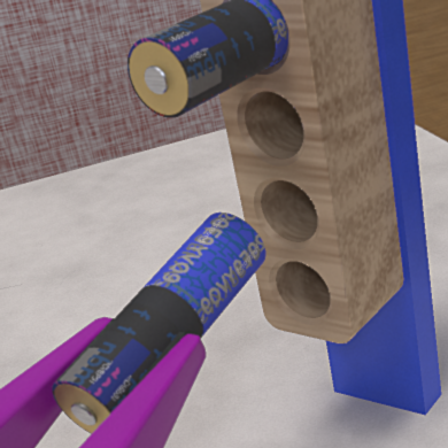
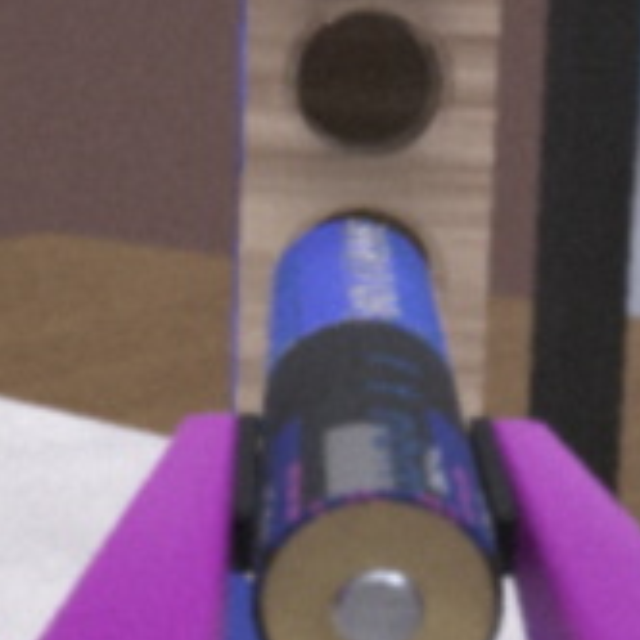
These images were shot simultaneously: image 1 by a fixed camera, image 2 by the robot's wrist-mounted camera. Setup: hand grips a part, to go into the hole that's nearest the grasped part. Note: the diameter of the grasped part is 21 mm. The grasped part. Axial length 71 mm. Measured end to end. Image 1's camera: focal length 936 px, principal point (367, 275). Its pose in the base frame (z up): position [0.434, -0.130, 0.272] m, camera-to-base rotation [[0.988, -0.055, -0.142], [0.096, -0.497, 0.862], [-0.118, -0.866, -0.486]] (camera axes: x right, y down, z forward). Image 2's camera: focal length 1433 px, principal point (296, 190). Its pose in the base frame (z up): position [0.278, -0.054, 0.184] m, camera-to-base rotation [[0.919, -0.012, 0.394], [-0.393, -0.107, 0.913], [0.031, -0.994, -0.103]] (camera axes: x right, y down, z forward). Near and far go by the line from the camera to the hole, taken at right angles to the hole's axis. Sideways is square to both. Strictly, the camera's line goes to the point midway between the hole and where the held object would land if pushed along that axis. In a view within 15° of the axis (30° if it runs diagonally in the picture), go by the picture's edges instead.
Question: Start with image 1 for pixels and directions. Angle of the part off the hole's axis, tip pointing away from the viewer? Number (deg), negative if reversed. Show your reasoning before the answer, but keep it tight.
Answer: If it were straight, the part would be seen about 48° from end-on
It's seen about 54° from end-on
Its rear end leans 54 - 48 = 6° away from the viewer, so its tip points toward the viewer
Answer: -6
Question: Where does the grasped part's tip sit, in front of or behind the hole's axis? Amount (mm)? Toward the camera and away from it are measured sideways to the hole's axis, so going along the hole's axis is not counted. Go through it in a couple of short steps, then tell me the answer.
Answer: Tip at (235, 240), hole at (286, 214)
Gap along the axis ≈ 22.9 mm
Pushed straight in, it lands at (279, 207)
Its miss has a component of 1.0 px away from the viewer
Scale that way ≈ 2.26 px/mm
Offset = 1.0 / 2.26 = 0.4 mm
Answer: behind, 0.4 mm
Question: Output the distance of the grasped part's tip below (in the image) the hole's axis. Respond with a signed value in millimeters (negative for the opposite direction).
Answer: -2.8
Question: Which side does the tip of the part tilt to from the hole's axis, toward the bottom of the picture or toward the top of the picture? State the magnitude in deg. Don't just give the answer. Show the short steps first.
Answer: Tip at (235, 240)
50 mm back along its center line: (134, 356)
If it were straight, that would be at (119, 327)
The difference has a component of 32.8 px toward the bottom of the picture
At about 3.87 px/mm, that's 32.8 / 3.87 = 8.5 mm
Its rear end leans asin(8.5 / 50) = 10° that way, so its tip points toward the top of the picture
Answer: up, 10 degrees
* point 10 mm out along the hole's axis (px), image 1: (267, 228)
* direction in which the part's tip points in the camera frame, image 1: [0.44, -0.63, 0.63]
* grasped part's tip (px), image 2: (350, 297)
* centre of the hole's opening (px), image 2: (361, 283)
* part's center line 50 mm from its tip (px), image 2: (367, 486)
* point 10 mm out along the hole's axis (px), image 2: (363, 295)
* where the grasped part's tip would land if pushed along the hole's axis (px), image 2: (348, 269)
